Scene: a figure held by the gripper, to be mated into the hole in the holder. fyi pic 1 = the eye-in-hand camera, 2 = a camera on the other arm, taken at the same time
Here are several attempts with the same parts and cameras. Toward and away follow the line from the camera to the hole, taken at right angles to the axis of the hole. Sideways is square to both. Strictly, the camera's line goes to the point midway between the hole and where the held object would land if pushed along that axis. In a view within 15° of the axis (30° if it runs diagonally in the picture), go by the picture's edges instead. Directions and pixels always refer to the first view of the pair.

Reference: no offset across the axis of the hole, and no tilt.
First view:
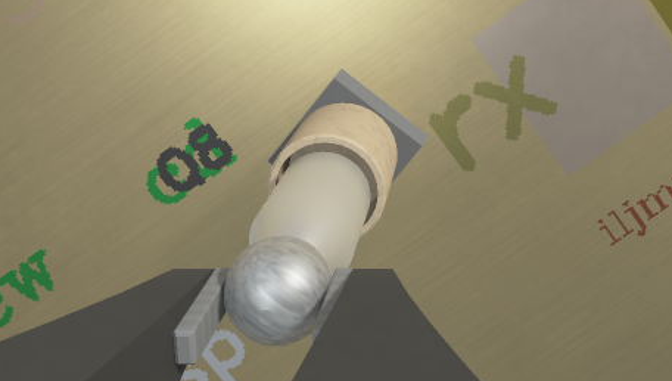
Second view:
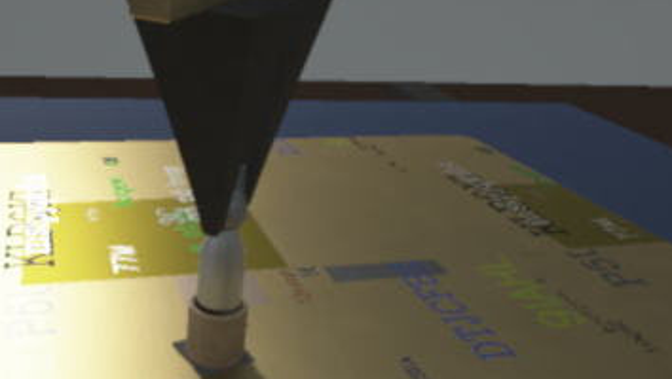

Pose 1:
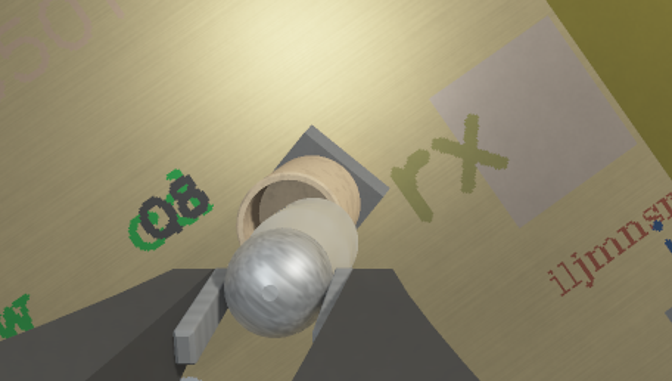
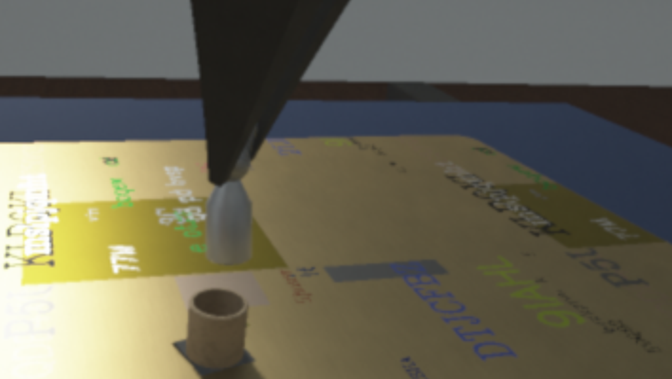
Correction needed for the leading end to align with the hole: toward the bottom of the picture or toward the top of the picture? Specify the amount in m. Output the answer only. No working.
0.0005 m down

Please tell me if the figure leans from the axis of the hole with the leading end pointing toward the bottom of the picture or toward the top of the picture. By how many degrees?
6° down
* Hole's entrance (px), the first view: (289,226)
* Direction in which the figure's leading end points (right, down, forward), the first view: [-0.07, 0.07, 1.00]

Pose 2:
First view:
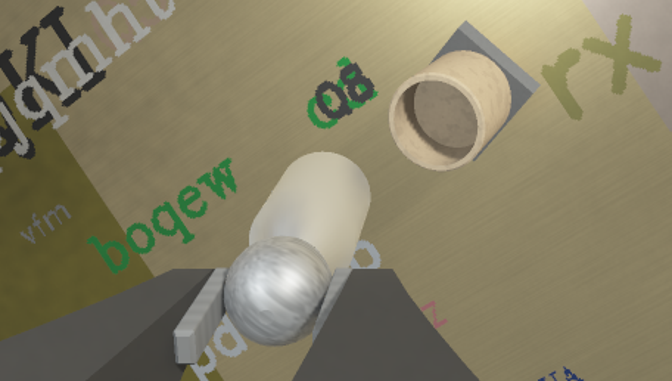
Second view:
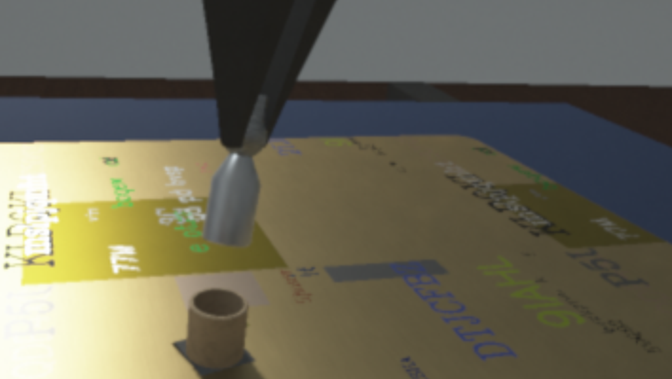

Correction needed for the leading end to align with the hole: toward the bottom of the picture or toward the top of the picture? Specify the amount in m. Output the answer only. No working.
0.0042 m up
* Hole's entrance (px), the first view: (435,123)
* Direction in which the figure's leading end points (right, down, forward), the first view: [0.00, -0.21, 0.98]

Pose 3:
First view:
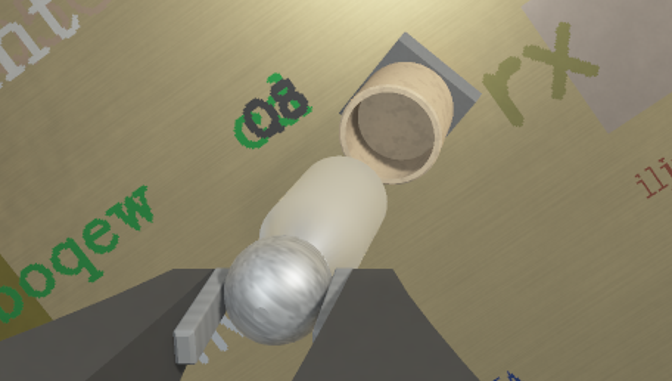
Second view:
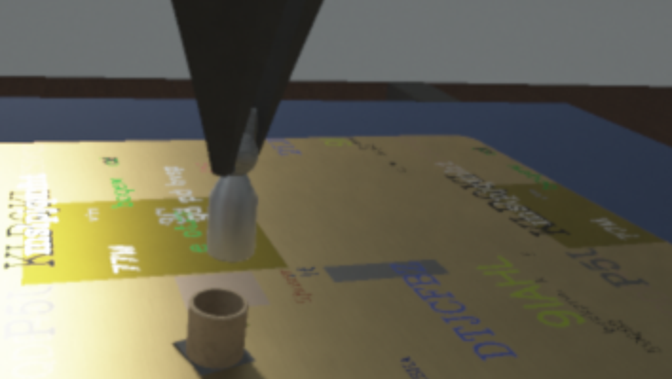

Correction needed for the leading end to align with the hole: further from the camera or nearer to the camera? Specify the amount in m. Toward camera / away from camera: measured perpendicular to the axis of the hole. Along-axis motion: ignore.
0.0051 m nearer

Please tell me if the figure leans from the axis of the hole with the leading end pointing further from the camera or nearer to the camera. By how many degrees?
1° further
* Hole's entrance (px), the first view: (389,136)
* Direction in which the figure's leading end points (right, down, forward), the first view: [0.09, -0.18, 0.98]

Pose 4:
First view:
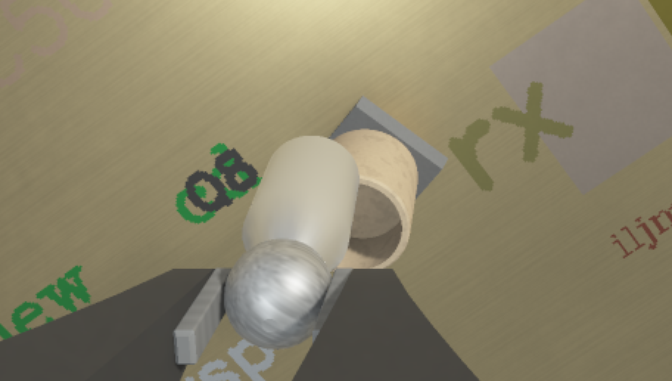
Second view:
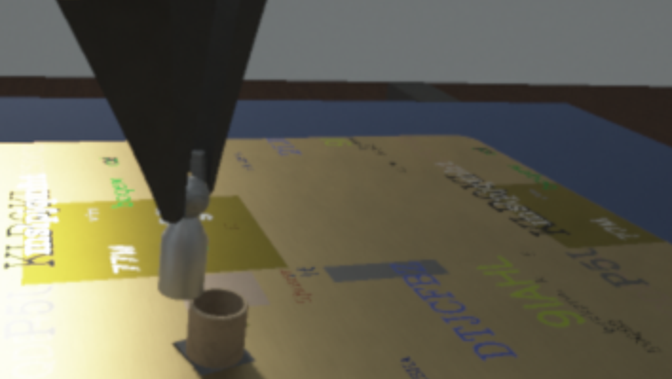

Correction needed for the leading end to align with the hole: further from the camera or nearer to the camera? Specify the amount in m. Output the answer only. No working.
0.0088 m further

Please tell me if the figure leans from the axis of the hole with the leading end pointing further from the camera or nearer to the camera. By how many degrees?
1° further
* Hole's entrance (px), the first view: (352,227)
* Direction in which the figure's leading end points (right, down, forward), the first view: [-0.05, -0.31, 0.95]

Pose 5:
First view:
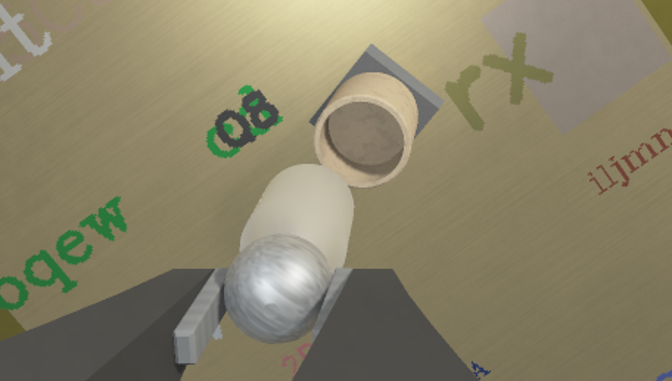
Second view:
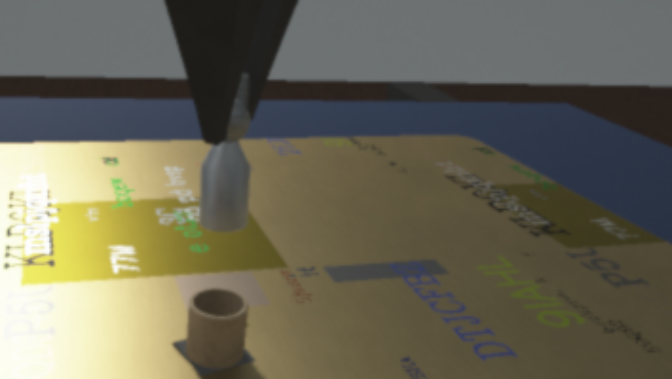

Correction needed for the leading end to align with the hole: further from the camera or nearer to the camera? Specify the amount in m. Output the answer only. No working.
0.0029 m nearer

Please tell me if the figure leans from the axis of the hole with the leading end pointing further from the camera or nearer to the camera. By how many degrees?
6° further
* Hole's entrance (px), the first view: (361,142)
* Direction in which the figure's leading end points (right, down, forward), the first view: [-0.09, -0.13, 0.99]
